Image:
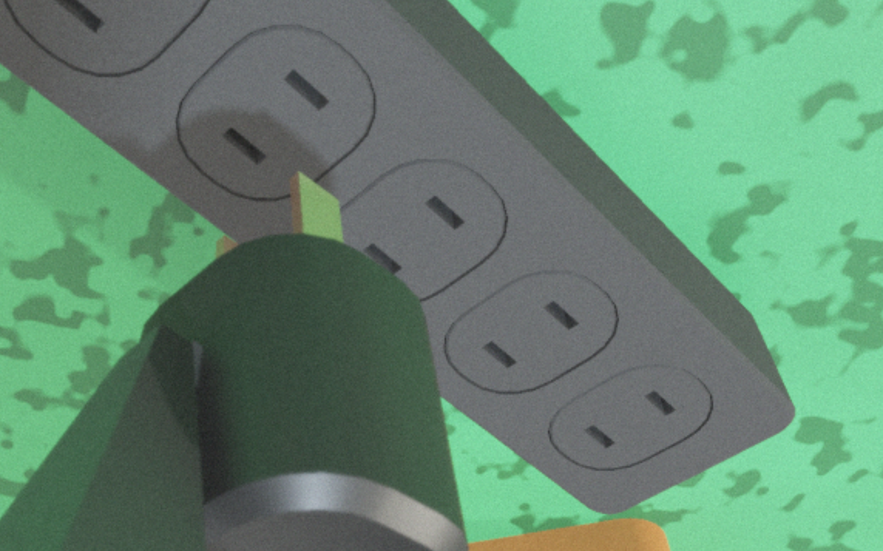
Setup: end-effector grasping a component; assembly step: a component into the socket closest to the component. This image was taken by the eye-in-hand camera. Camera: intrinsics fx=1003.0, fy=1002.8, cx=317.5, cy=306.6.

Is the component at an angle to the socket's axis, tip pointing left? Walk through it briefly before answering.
Tip at (276, 219)
30 mm back along its center line: (286, 424)
If it were straight, that would be at (259, 408)
The difference has a component of 29.2 px right
At about 10.49 px/mm, that's 29.2 / 10.49 = 2.8 mm
Its back end leans asin(2.8 / 30) = 5° that way, so its tip points left
Answer: Yes
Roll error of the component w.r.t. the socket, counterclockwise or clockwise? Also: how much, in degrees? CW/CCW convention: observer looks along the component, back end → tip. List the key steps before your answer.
Across its tip, its midline runs from (235, 252) to (318, 183)
Matched to the socket, that would run from (235, 252) to (318, 183)
So it's rolled about 0°
Answer: 0 degrees
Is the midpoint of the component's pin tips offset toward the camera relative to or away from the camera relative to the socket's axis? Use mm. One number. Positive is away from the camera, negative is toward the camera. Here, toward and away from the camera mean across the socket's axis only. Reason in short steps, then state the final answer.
Tip at (276, 219), socket at (274, 118)
Gap along the axis ≈ 27.7 mm
Pushed straight in, it lands at (286, 99)
Its miss has a component of 20.5 px toward the camera
Scale that way ≈ 6.33 px/mm
Offset = 20.5 / 6.33 = 3.2 mm
Answer: -3.2
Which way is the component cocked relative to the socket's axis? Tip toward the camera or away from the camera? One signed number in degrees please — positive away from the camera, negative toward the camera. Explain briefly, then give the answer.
If it were straight, the component would be seen about 37° from end-on
It's seen about 41° from end-on
Its back end leans 41 - 37 = 4° away from the camera, so its tip points toward the camera
Answer: -4
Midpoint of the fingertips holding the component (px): (290, 432)
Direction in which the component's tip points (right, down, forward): [-0.06, -0.72, 0.69]
